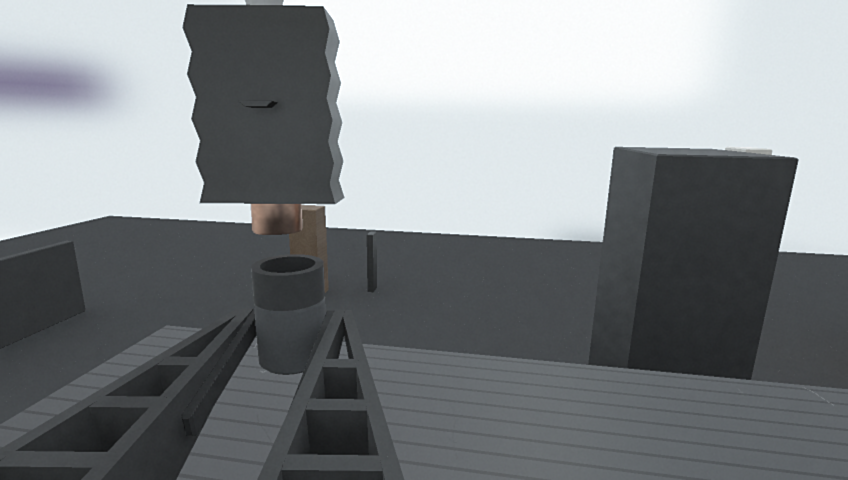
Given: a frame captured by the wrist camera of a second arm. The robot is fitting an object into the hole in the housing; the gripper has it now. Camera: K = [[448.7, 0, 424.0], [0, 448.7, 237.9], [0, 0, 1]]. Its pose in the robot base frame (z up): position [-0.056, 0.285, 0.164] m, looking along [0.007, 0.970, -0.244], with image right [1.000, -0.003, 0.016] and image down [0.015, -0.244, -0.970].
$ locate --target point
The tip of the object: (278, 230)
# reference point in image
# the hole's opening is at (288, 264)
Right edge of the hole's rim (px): (315, 262)
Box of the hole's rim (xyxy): [259, 256, 315, 272]
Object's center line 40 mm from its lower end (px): (266, 48)
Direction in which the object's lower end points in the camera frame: [-0.01, 0.98, 0.21]
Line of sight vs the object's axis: 79.5 deg
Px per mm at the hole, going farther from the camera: 1.3
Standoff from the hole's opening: 6.8 mm
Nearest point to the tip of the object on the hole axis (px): (286, 235)
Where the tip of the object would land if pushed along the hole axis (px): (279, 258)

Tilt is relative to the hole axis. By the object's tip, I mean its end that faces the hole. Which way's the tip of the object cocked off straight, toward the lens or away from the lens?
Toward

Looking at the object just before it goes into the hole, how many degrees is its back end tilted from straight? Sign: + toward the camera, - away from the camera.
-2.6°

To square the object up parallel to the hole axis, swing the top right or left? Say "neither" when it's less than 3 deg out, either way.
neither

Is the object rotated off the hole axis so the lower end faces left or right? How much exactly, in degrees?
Left, 0.3 deg

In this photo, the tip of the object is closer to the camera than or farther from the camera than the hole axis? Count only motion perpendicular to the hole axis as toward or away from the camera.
Farther

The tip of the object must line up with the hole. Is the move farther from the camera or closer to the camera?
Closer

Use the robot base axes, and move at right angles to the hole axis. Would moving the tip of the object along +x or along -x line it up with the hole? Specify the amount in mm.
+x, 3.2 mm

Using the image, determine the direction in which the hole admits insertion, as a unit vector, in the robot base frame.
[0.00, 0.00, -1.00]

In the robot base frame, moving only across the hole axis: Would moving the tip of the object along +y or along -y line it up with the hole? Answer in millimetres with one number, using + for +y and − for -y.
-4.3

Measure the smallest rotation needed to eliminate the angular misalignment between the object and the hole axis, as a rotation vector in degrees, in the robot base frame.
[3, 1, 0]
